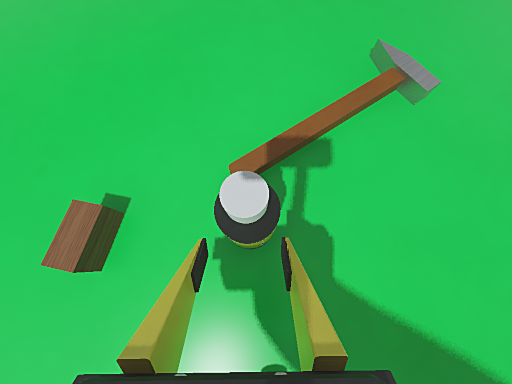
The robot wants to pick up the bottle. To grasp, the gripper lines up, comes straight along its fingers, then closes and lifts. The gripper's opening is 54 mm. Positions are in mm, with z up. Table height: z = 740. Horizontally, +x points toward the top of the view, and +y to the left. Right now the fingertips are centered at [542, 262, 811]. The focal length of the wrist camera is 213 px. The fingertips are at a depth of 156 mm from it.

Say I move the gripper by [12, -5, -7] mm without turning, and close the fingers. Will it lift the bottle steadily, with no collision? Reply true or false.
true
